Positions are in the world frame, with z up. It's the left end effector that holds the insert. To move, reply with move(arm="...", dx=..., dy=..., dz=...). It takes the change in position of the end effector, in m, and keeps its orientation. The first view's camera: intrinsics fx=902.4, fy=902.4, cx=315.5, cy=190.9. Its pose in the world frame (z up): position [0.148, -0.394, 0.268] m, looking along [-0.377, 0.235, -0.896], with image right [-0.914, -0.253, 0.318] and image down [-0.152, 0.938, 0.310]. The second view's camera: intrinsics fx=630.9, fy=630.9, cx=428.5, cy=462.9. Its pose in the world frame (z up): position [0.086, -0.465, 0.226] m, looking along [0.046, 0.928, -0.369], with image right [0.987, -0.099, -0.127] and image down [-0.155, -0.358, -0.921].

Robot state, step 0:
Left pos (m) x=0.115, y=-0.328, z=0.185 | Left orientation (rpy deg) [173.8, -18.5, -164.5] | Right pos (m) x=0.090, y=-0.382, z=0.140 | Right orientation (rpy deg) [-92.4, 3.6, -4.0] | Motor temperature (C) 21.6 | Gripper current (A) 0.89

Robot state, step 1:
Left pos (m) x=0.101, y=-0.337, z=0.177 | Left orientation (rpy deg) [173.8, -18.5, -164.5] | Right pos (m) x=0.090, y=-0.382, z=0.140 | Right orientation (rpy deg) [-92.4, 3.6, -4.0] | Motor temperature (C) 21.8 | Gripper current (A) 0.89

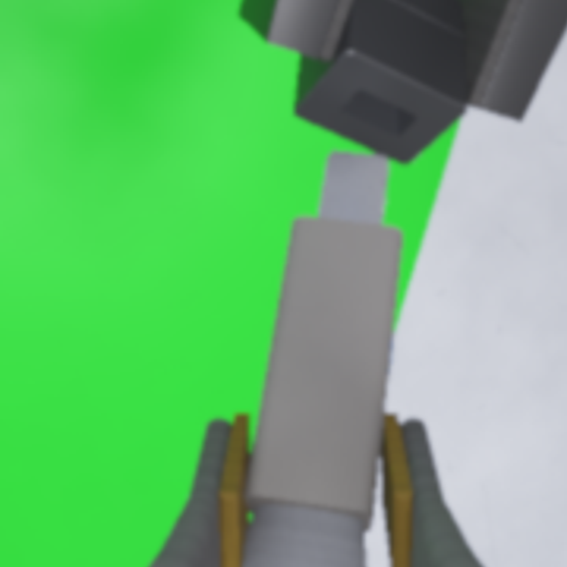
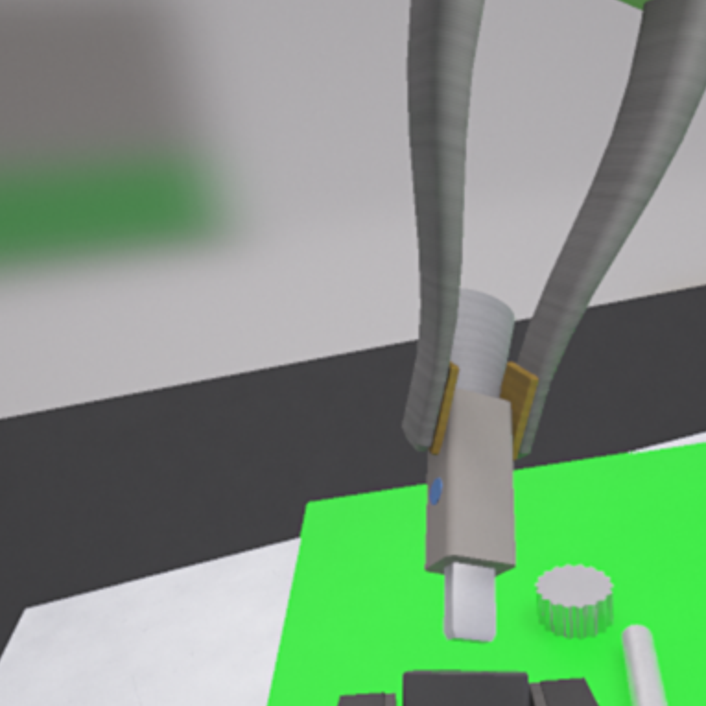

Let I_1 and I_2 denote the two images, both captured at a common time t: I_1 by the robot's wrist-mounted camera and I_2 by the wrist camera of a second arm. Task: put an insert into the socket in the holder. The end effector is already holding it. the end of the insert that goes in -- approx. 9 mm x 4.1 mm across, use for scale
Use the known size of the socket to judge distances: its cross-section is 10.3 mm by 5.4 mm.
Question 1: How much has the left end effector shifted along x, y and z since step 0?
x=-0.014, y=-0.009, z=-0.008

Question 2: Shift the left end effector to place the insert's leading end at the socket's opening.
move(arm="left", dx=-0.002, dy=-0.007, dz=-0.001)
